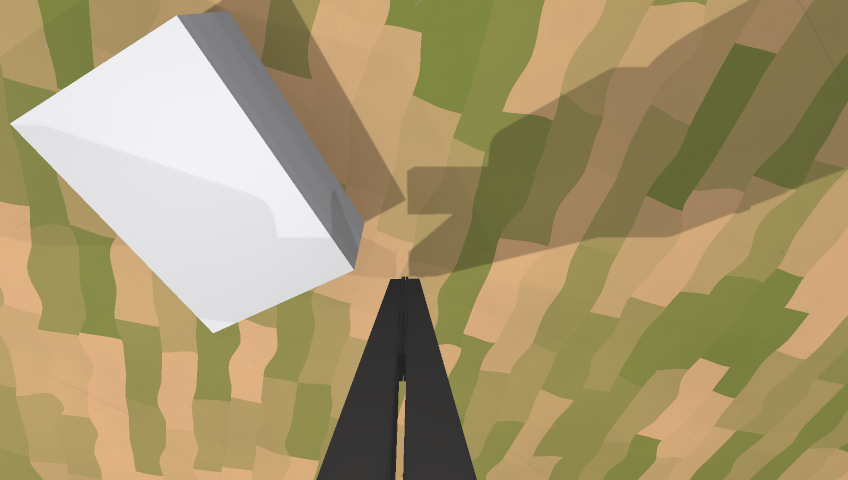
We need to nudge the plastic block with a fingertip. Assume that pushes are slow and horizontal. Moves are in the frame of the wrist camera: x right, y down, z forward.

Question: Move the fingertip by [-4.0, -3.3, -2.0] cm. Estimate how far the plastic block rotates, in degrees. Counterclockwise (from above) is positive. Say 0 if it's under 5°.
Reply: 10

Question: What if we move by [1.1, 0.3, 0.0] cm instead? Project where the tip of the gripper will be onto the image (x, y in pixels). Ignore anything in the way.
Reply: [434, 298]
